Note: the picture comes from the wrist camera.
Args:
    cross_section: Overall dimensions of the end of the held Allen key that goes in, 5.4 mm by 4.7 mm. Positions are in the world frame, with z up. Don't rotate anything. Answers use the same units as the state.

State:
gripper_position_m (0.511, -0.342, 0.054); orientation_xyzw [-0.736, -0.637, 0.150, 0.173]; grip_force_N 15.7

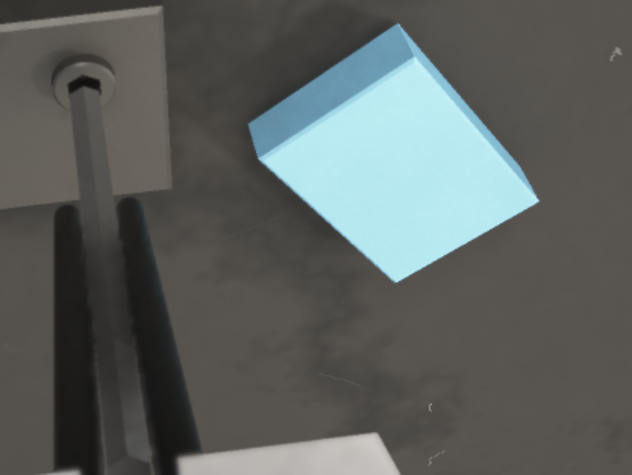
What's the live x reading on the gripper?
0.511 m
